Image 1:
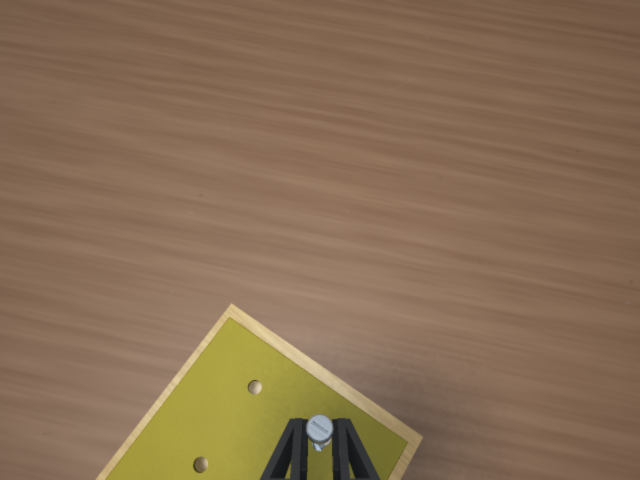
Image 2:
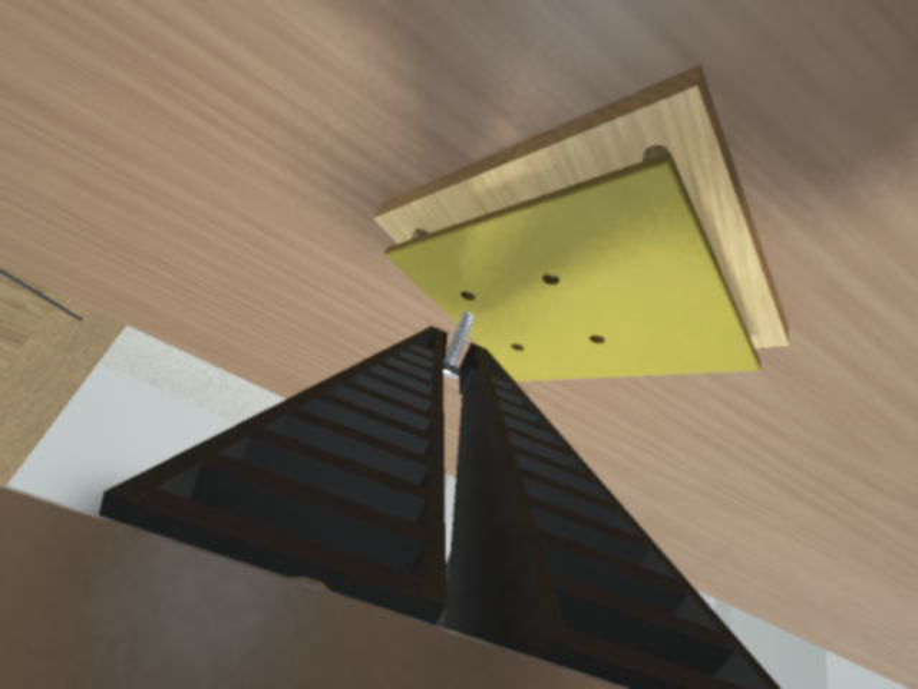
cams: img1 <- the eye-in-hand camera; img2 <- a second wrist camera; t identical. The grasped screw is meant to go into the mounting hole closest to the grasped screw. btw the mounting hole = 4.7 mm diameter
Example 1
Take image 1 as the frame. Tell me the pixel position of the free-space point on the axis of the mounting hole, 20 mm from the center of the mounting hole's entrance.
[326, 439]
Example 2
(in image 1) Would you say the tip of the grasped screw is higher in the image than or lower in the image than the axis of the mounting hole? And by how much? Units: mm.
1.7 mm lower
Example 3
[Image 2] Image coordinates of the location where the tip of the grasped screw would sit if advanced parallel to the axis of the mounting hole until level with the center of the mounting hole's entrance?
[475, 296]
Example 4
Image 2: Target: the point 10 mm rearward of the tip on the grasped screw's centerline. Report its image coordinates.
[456, 345]
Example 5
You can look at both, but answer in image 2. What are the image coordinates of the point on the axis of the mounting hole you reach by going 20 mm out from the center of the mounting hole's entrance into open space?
[446, 352]
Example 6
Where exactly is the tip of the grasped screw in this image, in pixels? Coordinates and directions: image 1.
[318, 444]
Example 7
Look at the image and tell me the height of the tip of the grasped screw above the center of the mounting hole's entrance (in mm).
6.8
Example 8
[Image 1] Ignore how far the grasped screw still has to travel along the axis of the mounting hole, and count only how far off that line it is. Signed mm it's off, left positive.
2.0 mm
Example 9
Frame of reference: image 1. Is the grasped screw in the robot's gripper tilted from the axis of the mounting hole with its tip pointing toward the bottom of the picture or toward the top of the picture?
Down
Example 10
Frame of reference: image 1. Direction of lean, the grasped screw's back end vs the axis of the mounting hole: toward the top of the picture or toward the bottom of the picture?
Up
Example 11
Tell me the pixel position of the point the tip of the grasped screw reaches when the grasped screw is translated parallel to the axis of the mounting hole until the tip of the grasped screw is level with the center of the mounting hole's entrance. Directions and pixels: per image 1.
[318, 443]
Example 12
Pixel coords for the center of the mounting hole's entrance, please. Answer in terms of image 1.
[324, 438]
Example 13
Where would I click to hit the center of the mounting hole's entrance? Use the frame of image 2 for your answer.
[468, 296]
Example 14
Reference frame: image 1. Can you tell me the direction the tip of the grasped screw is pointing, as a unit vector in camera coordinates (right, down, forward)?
[-0.02, 0.61, 0.79]
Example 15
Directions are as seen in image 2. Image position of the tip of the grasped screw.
[469, 314]
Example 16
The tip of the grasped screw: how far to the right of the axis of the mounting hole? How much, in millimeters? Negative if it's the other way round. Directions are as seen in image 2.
+2.2
